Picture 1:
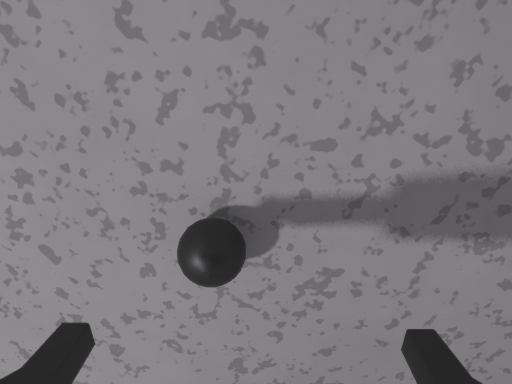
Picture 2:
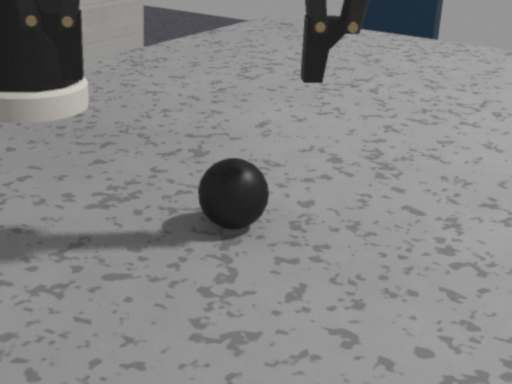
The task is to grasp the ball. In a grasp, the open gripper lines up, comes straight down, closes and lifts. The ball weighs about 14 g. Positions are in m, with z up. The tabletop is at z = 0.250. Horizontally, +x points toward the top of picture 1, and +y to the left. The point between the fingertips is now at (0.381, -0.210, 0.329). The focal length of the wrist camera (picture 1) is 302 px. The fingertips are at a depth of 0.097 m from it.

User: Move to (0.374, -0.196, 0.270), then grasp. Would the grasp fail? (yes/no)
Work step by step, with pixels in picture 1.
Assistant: Open fingertips: (127, 246) and (323, 249)
Their height above the table: 0.020 m
Way in: clear.
The fingers overlap it by 0.016 m from their tips.
Width at the pads: 0.034 m
Once gripped, the pads press on it about 10° from head-on.
Weight: about 14 g
Center of mass: (212, 251), 0.004 m horizontally from the middle of where it's gripped
The pads can hold that.
Answer: no
